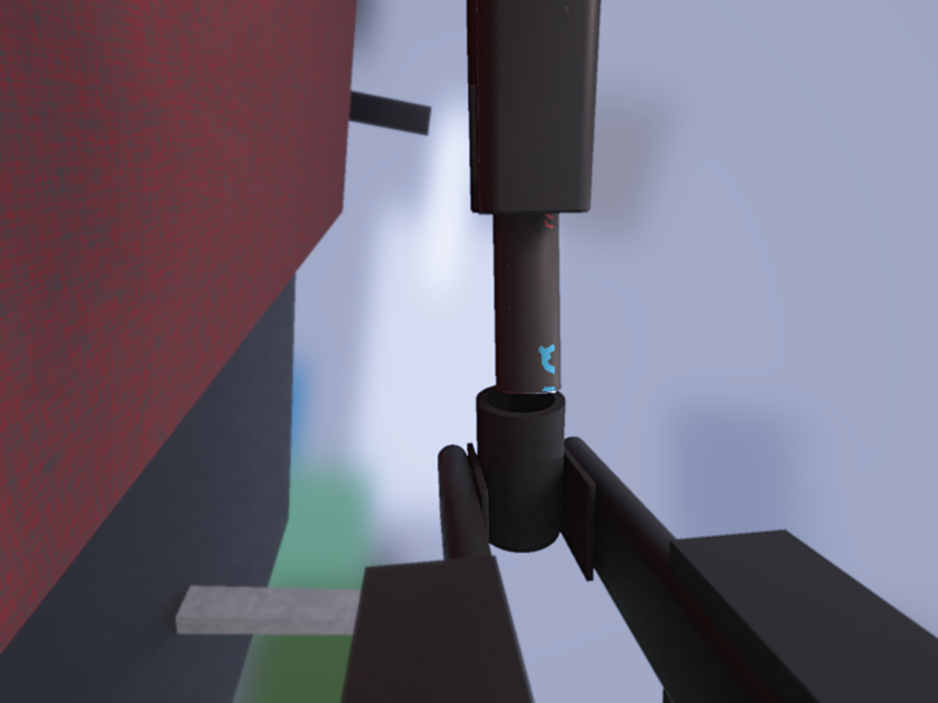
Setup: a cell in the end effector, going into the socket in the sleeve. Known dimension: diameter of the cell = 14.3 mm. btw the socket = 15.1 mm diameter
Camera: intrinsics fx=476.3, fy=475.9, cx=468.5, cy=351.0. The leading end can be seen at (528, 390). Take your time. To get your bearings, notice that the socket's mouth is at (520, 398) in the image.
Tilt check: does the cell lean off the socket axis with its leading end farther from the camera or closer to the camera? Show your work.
If it were straight, the cell would be seen about 68° from end-on
It's seen about 83° from end-on
Its rear end leans 83 - 68 = 15° farther from the camera, so its leading end points closer to the camera
Answer: Closer
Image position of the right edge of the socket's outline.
(555, 399)
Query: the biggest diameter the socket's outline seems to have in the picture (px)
69 px
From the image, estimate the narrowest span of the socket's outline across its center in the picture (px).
27 px
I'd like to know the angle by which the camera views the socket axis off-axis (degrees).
67°
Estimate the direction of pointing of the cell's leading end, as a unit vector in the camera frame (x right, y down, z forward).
[0.02, 1.00, 0.03]
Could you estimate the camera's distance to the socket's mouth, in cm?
10.5 cm
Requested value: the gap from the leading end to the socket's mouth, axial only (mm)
1.9 mm
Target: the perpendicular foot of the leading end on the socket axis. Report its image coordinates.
(520, 390)
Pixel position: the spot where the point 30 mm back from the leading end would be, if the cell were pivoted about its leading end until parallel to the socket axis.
(530, 250)
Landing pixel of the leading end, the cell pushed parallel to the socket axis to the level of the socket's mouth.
(527, 397)
